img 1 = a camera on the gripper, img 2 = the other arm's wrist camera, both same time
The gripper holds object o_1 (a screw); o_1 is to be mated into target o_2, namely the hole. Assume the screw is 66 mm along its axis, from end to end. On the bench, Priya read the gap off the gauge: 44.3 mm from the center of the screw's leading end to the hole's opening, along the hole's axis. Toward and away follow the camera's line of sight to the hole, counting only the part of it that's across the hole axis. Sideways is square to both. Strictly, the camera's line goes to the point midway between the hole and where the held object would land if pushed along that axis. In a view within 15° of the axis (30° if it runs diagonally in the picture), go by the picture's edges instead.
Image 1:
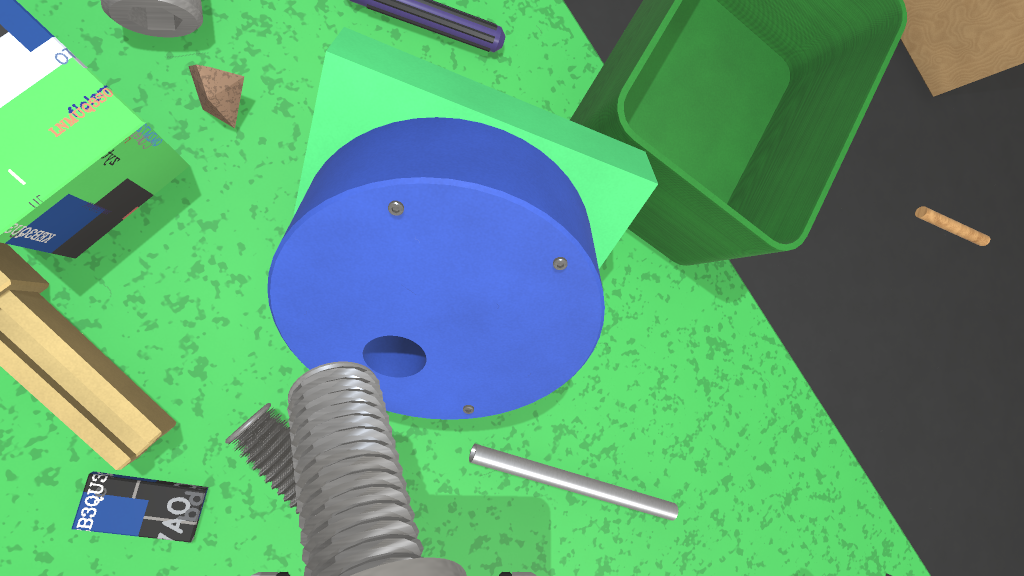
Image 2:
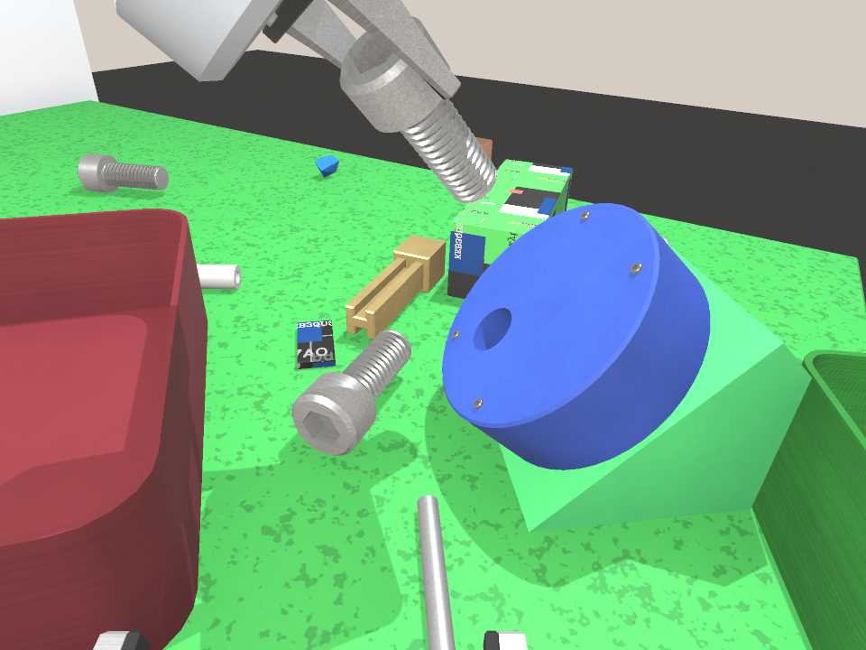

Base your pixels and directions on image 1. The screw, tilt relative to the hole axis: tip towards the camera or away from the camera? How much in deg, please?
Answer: Away, 7 degrees
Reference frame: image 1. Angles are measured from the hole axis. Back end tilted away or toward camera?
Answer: toward
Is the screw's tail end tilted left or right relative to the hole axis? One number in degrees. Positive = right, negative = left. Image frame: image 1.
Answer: 20
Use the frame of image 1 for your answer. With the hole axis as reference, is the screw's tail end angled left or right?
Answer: Right
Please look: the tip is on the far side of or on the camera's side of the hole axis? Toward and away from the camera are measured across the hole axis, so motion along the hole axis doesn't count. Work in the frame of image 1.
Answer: Camera's side
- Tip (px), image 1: [333, 390]
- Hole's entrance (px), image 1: [394, 357]
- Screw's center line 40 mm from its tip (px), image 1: [366, 566]
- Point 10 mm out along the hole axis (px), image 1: [389, 381]
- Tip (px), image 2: [474, 183]
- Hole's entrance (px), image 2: [492, 329]
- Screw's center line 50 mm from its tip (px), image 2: [405, 89]
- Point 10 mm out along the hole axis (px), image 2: [475, 315]
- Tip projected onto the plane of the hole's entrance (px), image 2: [545, 251]
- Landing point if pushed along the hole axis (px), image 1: [371, 264]
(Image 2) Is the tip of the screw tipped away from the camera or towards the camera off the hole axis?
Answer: Away
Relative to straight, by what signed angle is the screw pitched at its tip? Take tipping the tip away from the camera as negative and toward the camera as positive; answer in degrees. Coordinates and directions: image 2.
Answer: -21°
